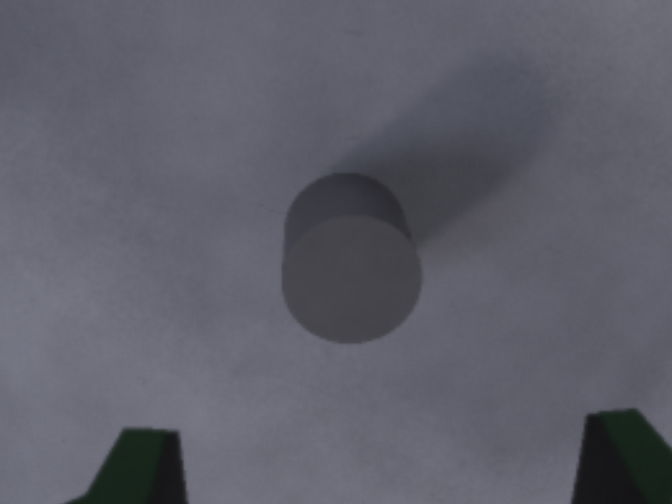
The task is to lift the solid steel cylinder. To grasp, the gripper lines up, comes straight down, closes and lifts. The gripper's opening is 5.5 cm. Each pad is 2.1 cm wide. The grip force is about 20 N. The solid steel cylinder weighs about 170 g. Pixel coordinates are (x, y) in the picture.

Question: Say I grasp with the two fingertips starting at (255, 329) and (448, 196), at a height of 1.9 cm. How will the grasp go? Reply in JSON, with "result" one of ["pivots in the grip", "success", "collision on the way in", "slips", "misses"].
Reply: {"result": "success"}
